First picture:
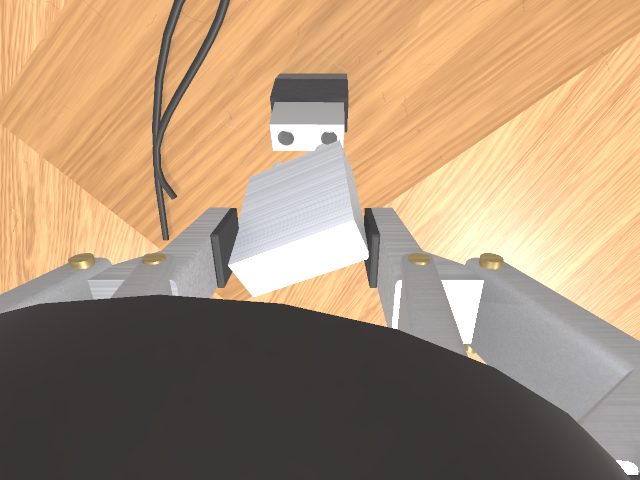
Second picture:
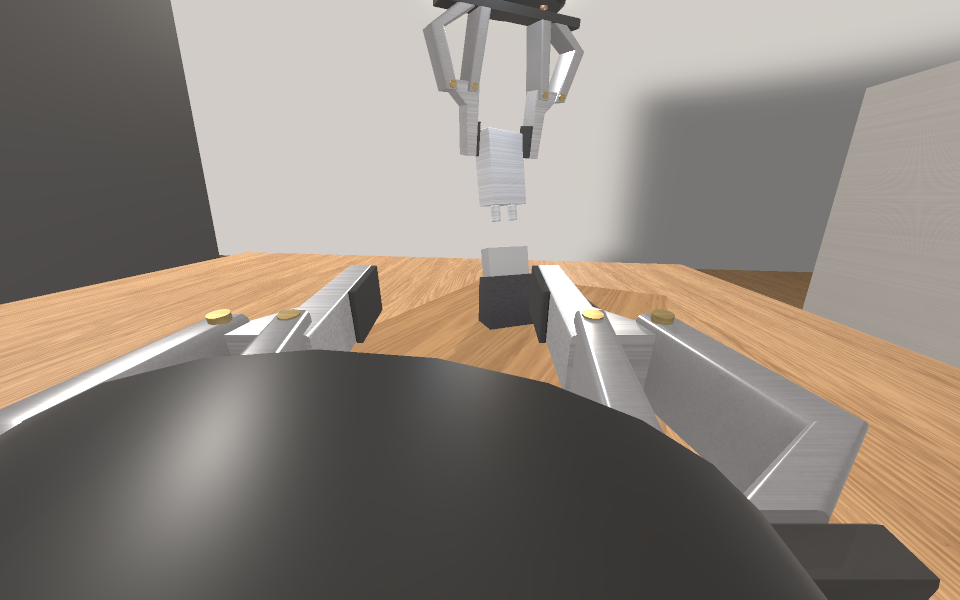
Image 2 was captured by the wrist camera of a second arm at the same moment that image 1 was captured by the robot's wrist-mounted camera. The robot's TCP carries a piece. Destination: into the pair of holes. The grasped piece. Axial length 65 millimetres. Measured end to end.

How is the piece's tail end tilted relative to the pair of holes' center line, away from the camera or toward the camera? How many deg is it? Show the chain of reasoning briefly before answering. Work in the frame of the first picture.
Tip at (301, 160)
50 mm back along its center line: (300, 230)
If it were straight, that would be at (291, 245)
The difference has a component of 14.5 px toward the camera
At about 2.13 px/mm, that's 14.5 / 2.13 = 6.8 mm
Its tail end leans asin(6.8 / 50) = 8° that way, so its tip points away from the camera
Answer: toward, 8°
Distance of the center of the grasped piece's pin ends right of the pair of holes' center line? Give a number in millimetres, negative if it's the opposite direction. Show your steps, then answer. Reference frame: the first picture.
Tip at (301, 160), pair of holes at (307, 138)
Gap along the axis ≈ 20.6 mm
Pushed straight in, it lands at (304, 135)
Its miss has a component of 3.2 px left
Scale that way ≈ 2.14 px/mm
Offset = 3.2 / 2.14 = 1.5 mm
Answer: -1.5
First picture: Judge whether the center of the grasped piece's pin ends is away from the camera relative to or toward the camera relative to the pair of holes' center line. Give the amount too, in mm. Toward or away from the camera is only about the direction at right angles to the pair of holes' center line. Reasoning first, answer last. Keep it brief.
The first picture: tip at (301, 160), pair of holes at (307, 138)
The second picture: tip at (504, 221), pair of holes at (504, 247)
Let g be the gap along the axis, d the offset away from the first picture's camera, and s the offset to the right in the first picture
s ≈ -1.5 mm
In the first picture it looks 9.3 mm out along the axis: 0.51 g + 0.86 d + 0.01 s = 9.3
In the second picture it looks 20.6 mm out along the axis: 1.0 g - 0.07 d + 0.02 s = 20.6
Solving: g = 20.5 mm, d = -1.3 mm
Answer: toward, 1.3 mm
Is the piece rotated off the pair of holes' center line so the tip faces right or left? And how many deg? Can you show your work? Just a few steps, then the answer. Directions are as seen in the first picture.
Tip at (301, 160)
50 mm back along its center line: (300, 230)
If it were straight, that would be at (291, 245)
The difference has a component of 7.0 px right
At about 3.06 px/mm, that's 7.0 / 3.06 = 2.3 mm
Its tail end leans asin(2.3 / 50) = 3° that way, so its tip points left
Answer: left, 3°
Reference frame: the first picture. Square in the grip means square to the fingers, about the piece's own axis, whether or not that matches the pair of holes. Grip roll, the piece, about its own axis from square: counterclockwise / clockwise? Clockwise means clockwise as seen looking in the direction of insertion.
counterclockwise
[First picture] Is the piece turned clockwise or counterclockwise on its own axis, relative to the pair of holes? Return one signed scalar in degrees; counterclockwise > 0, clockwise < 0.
22
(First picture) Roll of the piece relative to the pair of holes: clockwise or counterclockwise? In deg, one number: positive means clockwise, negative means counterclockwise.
-22
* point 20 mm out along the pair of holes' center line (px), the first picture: (304, 162)
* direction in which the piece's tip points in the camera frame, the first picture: [-0.05, -0.63, 0.78]
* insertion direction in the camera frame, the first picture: [0.02, -0.72, 0.69]
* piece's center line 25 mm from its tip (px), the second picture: (502, 188)
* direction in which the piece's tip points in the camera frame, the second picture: [0.08, 0.97, 0.21]
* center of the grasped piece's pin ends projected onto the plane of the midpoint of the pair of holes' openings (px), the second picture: (506, 246)
